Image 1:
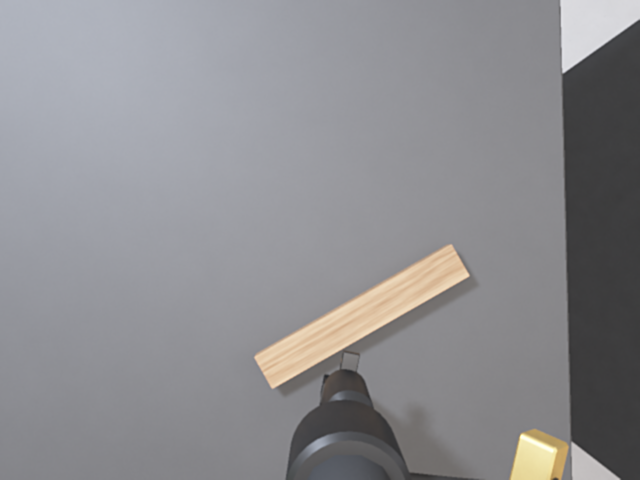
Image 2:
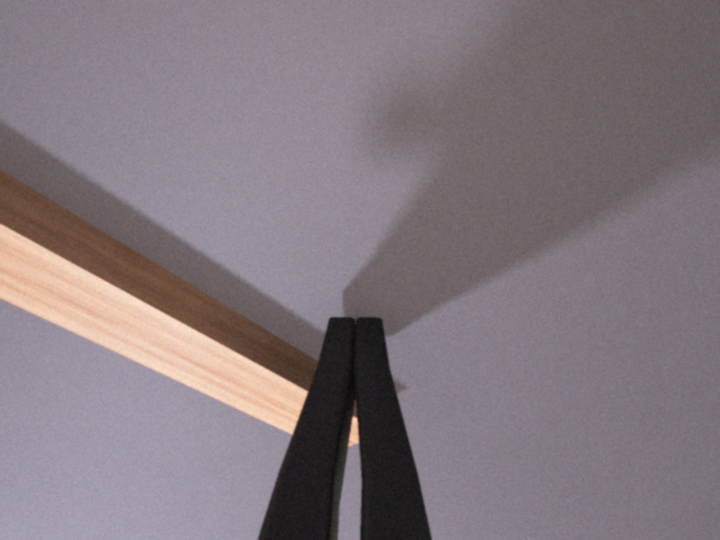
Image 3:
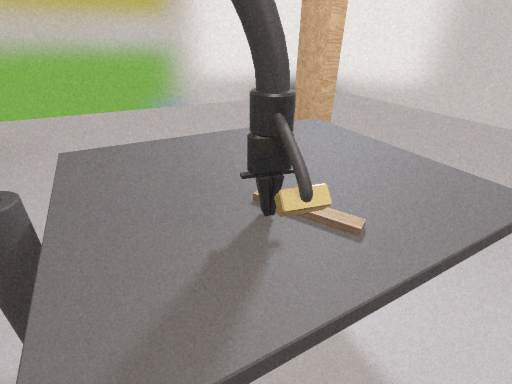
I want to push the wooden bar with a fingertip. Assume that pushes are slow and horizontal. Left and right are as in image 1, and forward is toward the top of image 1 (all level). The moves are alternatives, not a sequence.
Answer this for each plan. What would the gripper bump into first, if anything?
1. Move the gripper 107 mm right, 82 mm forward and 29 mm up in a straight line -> Nothing
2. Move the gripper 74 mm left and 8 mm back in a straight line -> The wooden bar
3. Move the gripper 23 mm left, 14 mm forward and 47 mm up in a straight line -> Nothing
